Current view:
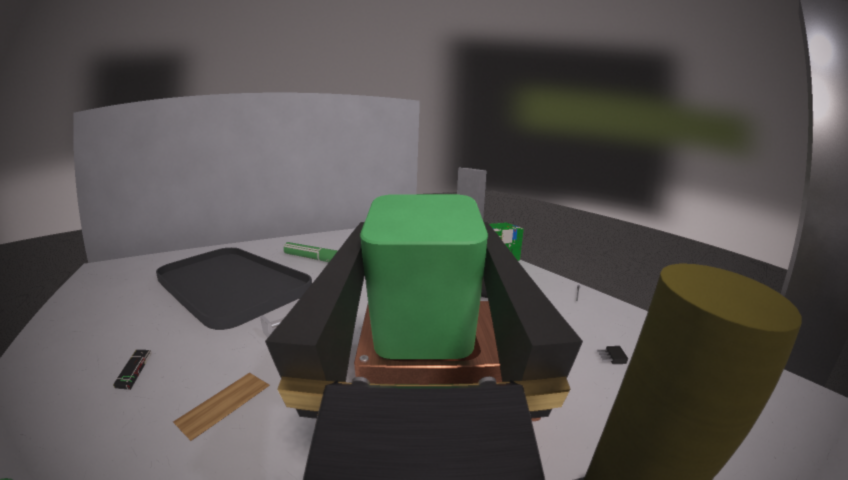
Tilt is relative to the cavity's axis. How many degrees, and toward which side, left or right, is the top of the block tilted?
1.6 degrees, left

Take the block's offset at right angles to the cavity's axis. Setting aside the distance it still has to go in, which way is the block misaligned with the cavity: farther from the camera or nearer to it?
Nearer

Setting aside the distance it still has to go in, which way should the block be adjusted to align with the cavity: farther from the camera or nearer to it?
Farther

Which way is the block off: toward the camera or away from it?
Toward the camera, 5 mm.

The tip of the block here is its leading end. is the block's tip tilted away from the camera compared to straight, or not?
yes

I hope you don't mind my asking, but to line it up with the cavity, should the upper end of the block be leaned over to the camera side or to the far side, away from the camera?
Far side

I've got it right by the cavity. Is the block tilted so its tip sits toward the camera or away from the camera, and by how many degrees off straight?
Tip away from the camera, 12.8°

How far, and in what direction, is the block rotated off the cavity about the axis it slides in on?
2.6 degrees clockwise

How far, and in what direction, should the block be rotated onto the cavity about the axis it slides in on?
2.6 degrees counterclockwise

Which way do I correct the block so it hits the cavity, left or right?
right
